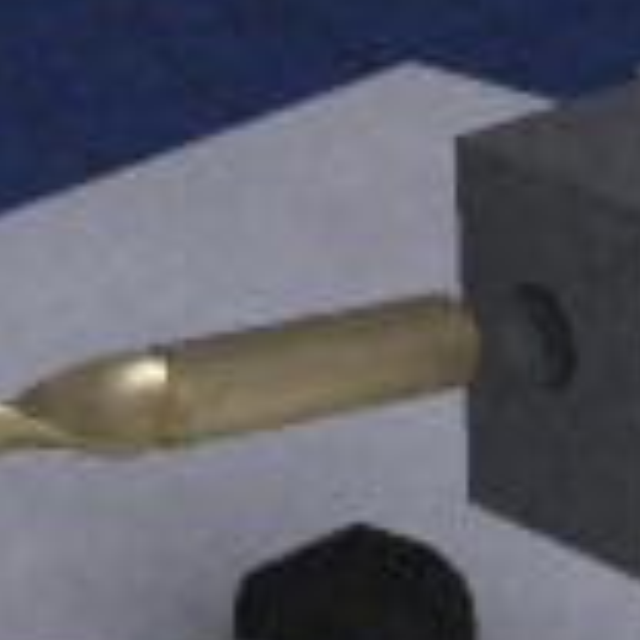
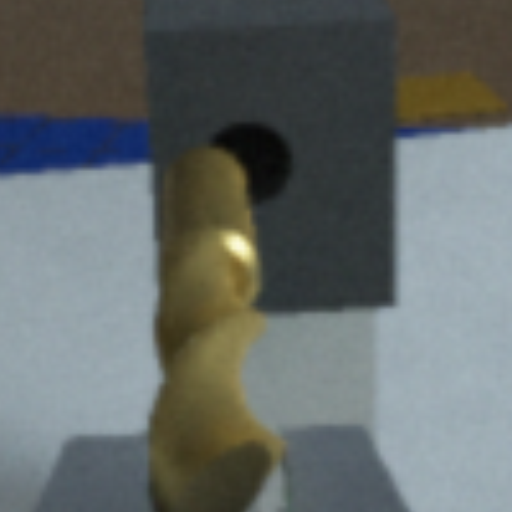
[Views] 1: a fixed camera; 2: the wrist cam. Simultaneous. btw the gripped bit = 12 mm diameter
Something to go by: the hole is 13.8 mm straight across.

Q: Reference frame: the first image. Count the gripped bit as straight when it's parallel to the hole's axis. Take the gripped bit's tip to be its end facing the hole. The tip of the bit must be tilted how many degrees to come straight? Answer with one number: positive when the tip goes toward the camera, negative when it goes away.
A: +3°

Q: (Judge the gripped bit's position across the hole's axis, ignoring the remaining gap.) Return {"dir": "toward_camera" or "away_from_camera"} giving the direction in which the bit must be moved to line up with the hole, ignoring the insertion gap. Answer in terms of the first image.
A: {"dir": "toward_camera"}

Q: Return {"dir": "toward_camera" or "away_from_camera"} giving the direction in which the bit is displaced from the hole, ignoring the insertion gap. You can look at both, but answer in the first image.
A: {"dir": "away_from_camera"}

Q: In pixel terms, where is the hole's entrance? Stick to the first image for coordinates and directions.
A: [538, 338]

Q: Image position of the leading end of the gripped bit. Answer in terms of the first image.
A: [453, 339]

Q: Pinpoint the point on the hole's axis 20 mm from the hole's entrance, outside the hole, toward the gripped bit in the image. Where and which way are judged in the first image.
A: [406, 382]

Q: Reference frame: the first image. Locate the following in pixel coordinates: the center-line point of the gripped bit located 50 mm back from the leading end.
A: [110, 407]

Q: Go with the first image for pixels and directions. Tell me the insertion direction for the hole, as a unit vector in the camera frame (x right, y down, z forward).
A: [0.79, -0.24, 0.56]

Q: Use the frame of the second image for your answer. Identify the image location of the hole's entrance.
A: [247, 164]

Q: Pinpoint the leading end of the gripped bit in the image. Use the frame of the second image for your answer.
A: [203, 184]

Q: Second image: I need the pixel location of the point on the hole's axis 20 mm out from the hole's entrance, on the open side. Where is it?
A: [254, 214]

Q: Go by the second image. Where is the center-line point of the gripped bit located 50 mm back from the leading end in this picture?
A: [209, 297]

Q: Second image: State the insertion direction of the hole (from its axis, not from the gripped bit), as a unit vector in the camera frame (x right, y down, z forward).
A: [0.06, -0.20, 0.98]

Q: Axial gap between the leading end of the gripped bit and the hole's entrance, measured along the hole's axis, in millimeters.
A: 7.5 mm

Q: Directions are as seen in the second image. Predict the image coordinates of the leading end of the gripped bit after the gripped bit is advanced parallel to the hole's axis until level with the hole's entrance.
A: [203, 166]

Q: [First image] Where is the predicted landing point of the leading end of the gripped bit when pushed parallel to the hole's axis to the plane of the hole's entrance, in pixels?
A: [502, 323]

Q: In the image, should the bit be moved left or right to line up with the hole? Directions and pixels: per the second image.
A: Right
